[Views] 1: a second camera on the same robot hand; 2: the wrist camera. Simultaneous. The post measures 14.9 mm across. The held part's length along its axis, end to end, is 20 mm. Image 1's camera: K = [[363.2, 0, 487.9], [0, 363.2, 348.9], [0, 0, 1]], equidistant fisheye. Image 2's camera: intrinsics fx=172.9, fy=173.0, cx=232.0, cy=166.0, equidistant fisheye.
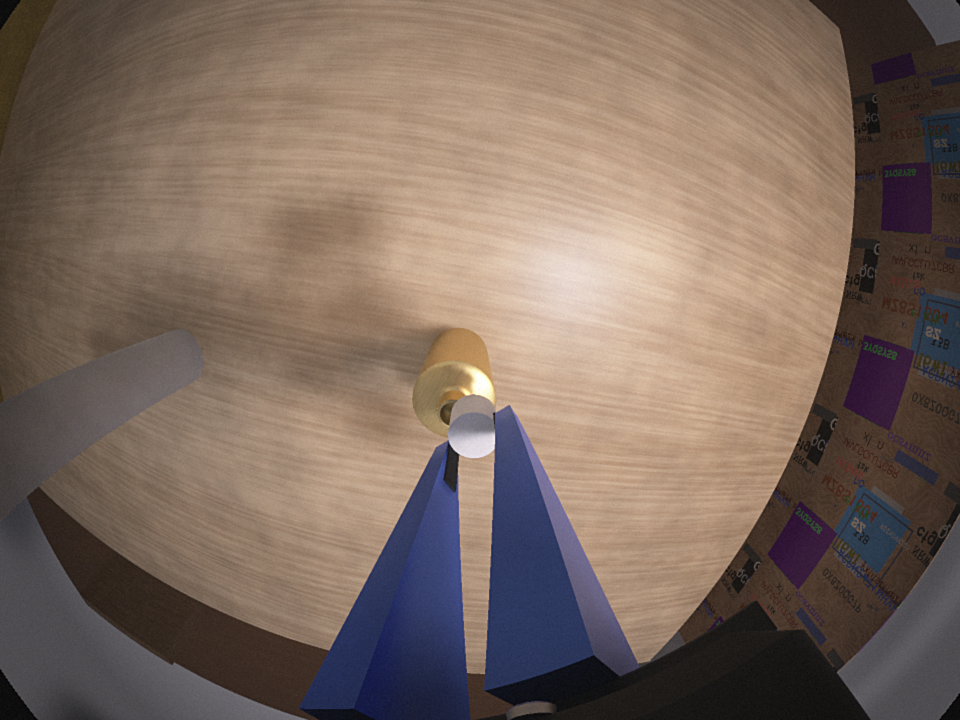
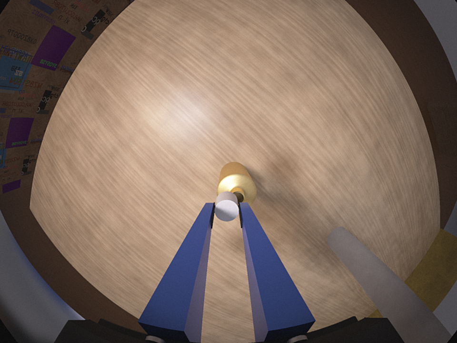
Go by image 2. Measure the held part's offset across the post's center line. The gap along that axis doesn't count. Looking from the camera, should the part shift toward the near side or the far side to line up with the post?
Far side
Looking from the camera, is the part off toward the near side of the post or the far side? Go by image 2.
Near side
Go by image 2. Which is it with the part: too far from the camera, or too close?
Too close to the camera, 2.1 mm.
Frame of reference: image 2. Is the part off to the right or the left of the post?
It's off to the left.
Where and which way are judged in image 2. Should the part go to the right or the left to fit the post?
It should go to the right.
